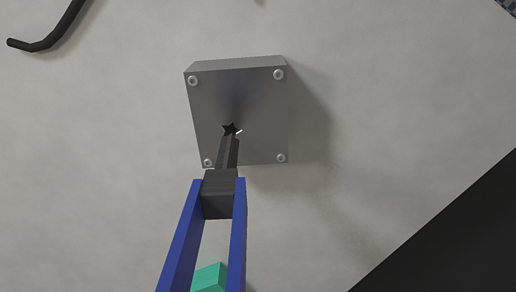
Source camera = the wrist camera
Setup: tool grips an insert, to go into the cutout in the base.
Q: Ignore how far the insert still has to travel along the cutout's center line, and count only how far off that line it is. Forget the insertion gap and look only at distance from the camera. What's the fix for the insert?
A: Move it toward the camera.
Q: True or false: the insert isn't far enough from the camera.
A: False
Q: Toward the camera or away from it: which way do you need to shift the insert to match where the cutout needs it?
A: Toward
